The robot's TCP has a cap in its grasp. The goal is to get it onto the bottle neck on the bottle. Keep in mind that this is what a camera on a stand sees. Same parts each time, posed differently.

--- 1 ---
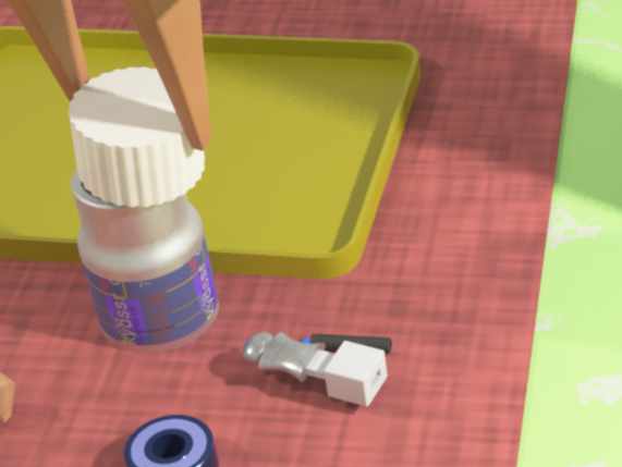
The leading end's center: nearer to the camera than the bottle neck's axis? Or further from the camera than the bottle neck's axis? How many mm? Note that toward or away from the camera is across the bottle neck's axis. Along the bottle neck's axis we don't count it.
nearer, 4.2 mm

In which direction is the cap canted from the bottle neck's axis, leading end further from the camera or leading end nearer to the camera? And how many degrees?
further, 5 degrees

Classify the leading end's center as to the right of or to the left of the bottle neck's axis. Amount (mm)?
right, 6.4 mm
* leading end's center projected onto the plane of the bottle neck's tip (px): [144, 175]
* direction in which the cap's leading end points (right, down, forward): [-0.04, 0.70, 0.72]
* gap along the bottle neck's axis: 4.6 mm

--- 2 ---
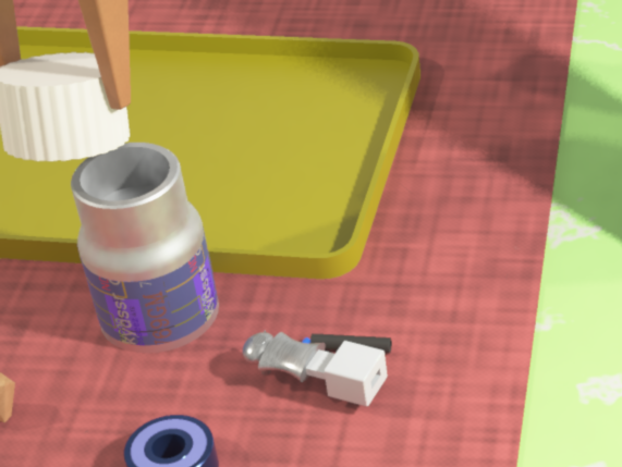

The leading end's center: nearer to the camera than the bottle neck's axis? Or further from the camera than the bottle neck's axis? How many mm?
further, 15.3 mm

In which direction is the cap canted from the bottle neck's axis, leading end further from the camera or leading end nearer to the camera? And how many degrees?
nearer, 16 degrees

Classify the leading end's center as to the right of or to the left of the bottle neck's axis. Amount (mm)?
left, 17.2 mm
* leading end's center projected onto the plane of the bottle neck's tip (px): [72, 161]
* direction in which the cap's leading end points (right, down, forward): [0.03, 0.91, 0.41]
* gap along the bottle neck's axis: 8.9 mm

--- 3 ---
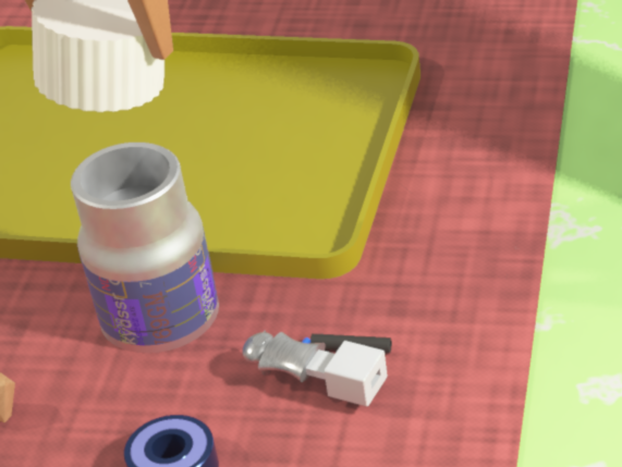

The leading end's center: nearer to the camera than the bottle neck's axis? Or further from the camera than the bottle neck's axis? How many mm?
further, 12.1 mm

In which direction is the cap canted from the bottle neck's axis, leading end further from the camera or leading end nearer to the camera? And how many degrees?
nearer, 2 degrees

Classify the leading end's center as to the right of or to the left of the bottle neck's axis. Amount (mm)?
left, 0.9 mm
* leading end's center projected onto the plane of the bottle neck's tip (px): [117, 155]
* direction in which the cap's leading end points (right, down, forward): [-0.12, 0.80, 0.59]
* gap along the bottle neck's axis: 33.1 mm
